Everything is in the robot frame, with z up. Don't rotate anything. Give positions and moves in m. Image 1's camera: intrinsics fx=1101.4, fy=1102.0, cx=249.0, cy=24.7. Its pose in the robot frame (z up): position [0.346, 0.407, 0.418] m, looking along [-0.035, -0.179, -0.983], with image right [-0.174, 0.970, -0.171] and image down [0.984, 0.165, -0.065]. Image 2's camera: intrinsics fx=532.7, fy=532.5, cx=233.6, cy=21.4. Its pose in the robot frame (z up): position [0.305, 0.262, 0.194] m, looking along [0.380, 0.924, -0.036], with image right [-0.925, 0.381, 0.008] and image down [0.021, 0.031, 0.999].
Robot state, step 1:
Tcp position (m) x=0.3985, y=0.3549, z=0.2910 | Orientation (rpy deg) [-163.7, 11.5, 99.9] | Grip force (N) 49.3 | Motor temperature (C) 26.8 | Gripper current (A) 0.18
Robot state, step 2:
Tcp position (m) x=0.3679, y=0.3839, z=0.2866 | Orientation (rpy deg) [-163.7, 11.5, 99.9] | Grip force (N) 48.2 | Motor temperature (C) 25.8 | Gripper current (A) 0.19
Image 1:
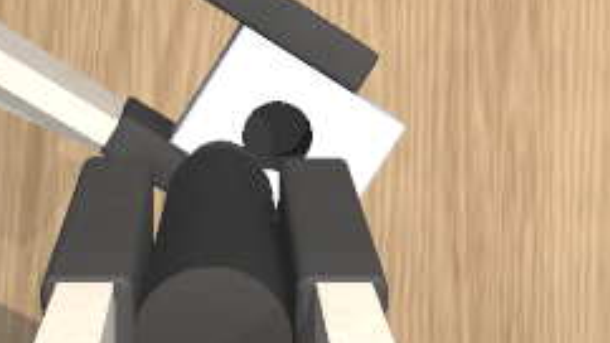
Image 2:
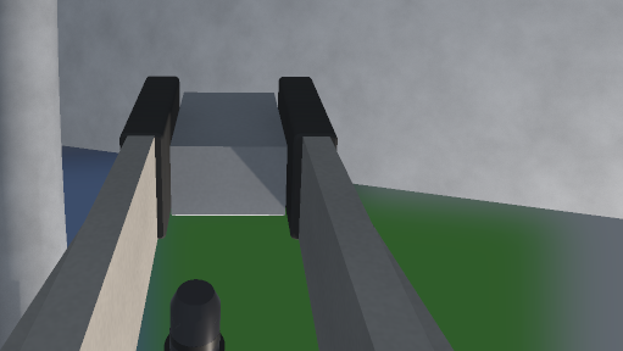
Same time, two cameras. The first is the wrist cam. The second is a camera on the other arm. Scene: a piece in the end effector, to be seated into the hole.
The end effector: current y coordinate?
0.3839

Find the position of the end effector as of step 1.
x=0.3985, y=0.3549, z=0.2910

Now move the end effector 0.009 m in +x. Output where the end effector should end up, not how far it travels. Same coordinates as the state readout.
x=0.3769, y=0.3839, z=0.2866
